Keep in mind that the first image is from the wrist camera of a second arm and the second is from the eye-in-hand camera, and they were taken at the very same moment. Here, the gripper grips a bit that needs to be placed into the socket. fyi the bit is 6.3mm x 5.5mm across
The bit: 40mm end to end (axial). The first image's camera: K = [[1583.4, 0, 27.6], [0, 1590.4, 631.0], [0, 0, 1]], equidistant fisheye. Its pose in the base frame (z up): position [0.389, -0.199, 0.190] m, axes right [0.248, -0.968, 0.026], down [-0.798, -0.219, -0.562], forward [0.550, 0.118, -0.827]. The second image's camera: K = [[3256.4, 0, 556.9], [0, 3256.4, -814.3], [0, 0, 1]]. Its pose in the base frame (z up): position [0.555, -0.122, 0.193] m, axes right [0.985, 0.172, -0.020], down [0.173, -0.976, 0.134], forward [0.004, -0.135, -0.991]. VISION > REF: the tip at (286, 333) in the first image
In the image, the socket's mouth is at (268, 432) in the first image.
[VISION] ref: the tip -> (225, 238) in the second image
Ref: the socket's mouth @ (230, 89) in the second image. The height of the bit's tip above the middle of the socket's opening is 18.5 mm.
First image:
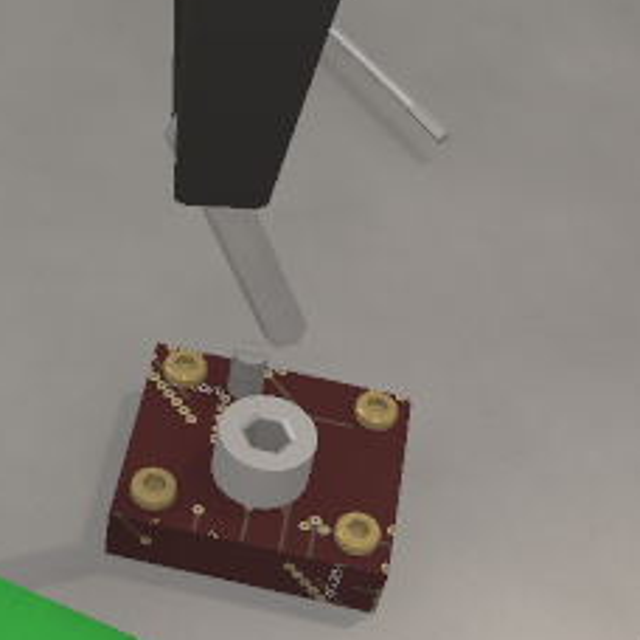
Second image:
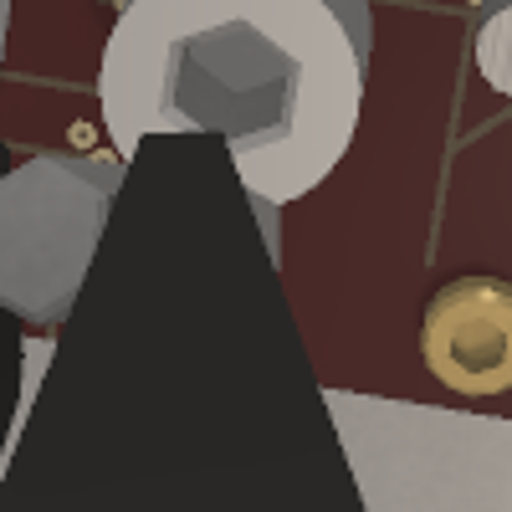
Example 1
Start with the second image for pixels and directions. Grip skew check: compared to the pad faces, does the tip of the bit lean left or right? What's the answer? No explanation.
Right
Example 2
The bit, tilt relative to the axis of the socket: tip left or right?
Right
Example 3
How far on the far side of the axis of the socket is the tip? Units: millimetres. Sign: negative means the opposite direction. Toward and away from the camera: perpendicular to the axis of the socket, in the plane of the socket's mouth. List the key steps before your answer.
The second image: tip at (225, 238), socket at (230, 89)
The first image: tip at (286, 333), socket at (268, 432)
Let g be the gap along the axis, d the offset away from the second image's camera, and s the offset to the right in the second image
s ≈ 1.9 mm
In the second image it looks 7.0 mm out along the axis: 0.41 g + 0.91 d - 0.01 s = 7.0
In the first image it looks 13.9 mm out along the axis: 0.68 g - 0.07 d + 0.73 s = 13.9
Solving: g = 18.3 mm, d = -0.6 mm
=> -0.6
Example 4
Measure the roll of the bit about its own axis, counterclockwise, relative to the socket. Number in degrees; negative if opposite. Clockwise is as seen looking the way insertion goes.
13
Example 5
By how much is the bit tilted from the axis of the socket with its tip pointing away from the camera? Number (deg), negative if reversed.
24
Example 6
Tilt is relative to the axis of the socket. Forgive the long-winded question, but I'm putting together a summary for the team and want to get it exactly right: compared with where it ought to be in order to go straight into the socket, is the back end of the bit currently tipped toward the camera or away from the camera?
Toward
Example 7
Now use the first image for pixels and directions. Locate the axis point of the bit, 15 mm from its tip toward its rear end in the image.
(253, 261)
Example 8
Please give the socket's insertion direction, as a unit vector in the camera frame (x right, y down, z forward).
[-0.03, 0.56, 0.83]
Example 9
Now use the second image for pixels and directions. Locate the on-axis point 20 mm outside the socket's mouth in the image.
(182, 252)
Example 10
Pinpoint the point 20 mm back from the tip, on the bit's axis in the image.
(144, 239)
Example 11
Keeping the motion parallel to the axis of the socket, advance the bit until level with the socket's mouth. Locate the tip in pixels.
(265, 89)
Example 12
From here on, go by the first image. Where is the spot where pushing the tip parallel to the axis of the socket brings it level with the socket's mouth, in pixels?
(267, 422)
